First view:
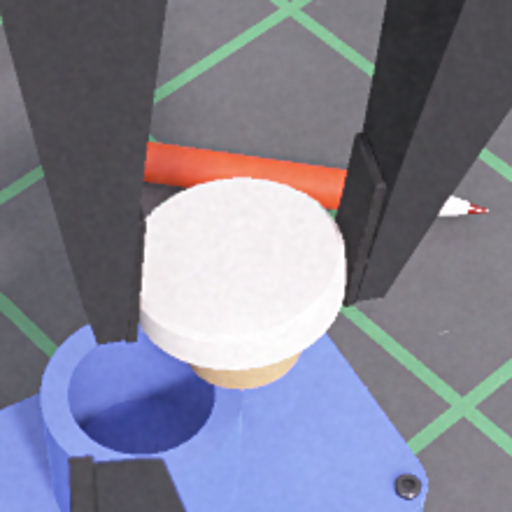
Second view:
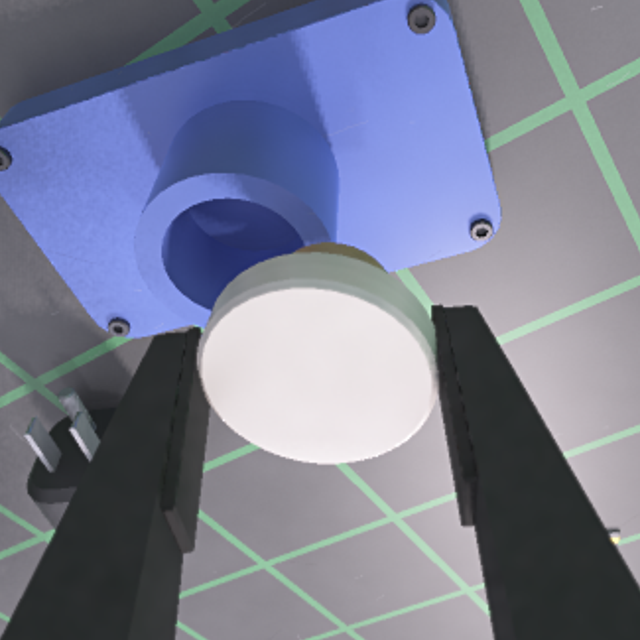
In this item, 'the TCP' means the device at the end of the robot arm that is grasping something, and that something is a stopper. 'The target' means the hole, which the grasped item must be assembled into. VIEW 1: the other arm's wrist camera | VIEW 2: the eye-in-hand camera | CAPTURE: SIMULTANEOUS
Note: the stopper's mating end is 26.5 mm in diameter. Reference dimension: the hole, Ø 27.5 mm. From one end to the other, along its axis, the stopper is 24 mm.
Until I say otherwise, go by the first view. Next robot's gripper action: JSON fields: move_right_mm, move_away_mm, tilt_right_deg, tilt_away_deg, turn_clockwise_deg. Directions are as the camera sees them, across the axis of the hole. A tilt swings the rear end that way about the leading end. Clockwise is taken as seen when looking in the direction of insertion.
{"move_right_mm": -18.4, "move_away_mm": -3.8, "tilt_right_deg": 5, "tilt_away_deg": -3, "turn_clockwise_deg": 0}
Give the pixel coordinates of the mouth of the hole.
[141, 392]
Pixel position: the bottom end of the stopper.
[242, 341]
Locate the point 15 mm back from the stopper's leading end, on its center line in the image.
[237, 287]
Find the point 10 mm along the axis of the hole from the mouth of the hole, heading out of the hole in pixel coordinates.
[140, 361]
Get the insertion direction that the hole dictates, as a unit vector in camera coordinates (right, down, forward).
[0.03, 0.53, 0.85]
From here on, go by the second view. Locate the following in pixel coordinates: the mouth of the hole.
[235, 260]
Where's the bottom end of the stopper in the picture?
[333, 295]
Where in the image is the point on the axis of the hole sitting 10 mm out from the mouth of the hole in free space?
[228, 294]
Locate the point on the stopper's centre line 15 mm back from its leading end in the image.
[322, 348]
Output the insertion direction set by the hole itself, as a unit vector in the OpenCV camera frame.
[0.00, -0.64, 0.77]
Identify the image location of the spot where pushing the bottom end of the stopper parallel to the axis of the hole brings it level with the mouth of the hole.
[335, 258]
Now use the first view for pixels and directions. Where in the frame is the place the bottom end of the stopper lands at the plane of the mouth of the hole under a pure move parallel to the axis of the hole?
[241, 375]
